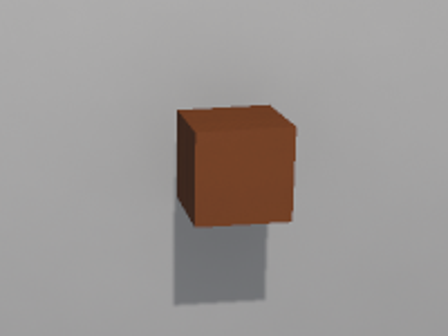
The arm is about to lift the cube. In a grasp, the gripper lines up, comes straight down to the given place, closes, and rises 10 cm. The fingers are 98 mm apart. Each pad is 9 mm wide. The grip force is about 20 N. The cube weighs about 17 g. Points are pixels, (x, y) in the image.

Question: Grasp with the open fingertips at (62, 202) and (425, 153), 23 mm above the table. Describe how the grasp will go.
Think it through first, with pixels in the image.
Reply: Way in: clear.
The fingers overlap it by 3 mm from their tips.
Width at the pads: 26 mm
Once gripped, the pads press on it head-on.
Weight: about 17 g
Center of mass: (233, 164), 1 mm horizontally from the middle of where it's gripped
The pads can hold that.
Answer: It's held firmly, and lifts cleanly.
